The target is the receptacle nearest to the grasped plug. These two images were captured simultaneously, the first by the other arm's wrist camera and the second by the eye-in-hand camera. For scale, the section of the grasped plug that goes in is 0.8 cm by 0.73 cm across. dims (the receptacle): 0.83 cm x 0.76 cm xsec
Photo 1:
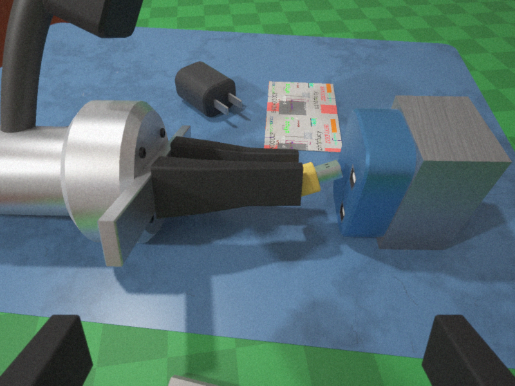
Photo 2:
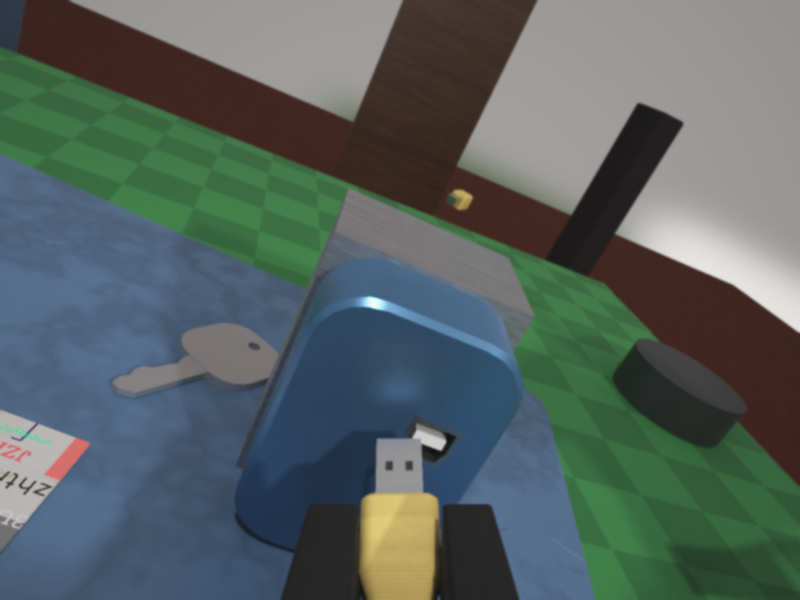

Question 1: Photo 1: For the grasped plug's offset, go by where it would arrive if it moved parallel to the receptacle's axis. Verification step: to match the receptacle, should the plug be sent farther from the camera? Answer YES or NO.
NO
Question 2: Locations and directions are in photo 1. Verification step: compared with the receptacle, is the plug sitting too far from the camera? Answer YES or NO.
YES
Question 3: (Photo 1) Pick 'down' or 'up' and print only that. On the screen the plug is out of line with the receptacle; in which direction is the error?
up
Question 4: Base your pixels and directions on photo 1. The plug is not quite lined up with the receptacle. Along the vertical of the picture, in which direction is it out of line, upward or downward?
Upward
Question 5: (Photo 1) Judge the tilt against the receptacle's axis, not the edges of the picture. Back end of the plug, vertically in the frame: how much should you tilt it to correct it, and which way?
18°, up
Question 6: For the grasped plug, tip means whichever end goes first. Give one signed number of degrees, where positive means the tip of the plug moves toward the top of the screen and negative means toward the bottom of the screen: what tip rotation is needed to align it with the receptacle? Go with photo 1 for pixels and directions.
-18
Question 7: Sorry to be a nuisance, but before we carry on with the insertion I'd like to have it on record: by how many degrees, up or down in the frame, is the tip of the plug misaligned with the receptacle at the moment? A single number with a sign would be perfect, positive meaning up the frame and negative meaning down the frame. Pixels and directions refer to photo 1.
+18°
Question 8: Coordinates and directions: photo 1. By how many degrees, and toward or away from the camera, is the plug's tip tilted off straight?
7 degrees, toward the camera.
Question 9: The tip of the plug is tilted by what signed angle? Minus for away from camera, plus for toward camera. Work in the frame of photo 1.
+7°
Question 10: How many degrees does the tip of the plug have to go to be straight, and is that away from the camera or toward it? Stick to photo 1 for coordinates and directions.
7°, away from the camera
